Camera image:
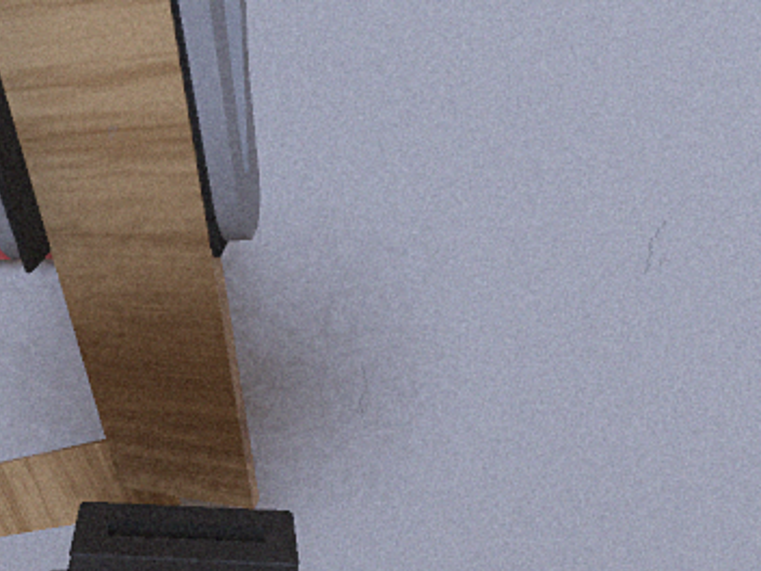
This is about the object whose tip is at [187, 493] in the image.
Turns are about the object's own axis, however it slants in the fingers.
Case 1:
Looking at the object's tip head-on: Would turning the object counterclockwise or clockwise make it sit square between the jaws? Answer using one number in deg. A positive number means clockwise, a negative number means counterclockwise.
13
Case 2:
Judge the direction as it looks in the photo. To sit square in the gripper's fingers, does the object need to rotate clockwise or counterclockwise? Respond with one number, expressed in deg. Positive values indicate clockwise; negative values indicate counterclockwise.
-13
